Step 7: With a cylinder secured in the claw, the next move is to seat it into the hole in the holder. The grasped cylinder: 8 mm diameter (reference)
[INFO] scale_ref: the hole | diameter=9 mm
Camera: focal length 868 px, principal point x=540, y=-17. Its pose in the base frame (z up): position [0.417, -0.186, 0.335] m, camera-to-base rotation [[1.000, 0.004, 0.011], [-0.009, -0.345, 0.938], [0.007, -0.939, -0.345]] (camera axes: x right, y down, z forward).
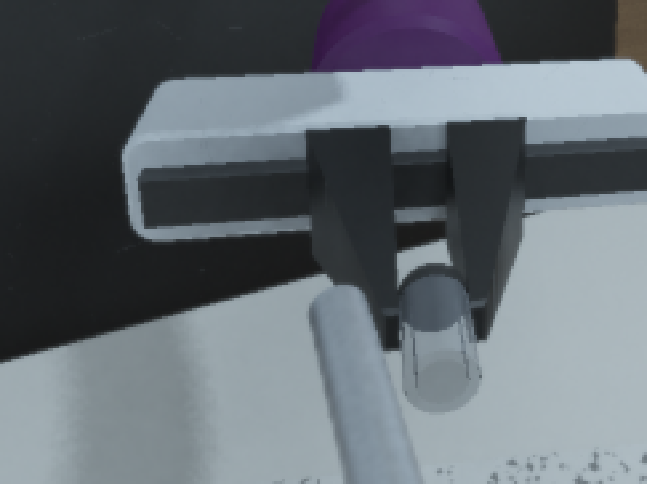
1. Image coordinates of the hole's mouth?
x=442, y=381
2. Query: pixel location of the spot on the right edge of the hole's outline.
x=469, y=378
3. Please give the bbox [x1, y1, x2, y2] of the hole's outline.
[415, 359, 469, 403]
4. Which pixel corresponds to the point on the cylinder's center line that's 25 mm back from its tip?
x=375, y=451
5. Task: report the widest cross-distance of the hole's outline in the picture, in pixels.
55 px
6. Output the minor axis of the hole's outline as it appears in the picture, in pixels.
43 px
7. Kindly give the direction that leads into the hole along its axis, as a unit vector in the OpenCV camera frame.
[-0.19, -0.30, 0.93]
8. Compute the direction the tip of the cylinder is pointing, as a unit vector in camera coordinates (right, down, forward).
[-0.38, -0.30, 0.88]
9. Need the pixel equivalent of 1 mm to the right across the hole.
6.0
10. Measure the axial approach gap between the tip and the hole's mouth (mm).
16 mm
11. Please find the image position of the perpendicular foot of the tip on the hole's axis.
x=451, y=461
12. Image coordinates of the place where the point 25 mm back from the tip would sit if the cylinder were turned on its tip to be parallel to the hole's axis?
x=330, y=458
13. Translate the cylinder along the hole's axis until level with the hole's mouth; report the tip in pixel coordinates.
x=340, y=240
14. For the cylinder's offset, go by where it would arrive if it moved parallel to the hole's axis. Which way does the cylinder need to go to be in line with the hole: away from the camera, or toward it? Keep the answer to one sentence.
It needs to go away from the camera.
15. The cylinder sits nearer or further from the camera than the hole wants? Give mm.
Nearer, 29 mm.
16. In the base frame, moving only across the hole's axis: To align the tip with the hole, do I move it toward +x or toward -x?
+x
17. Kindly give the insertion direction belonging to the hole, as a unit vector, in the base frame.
[-0.18, 0.98, -0.04]
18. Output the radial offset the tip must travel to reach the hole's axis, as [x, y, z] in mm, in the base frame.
[14.6, 1.5, -29.6]
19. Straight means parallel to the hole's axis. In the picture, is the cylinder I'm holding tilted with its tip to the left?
Yes
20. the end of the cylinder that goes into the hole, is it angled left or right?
left
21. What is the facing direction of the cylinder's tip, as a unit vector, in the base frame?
[-0.37, 0.93, -0.02]
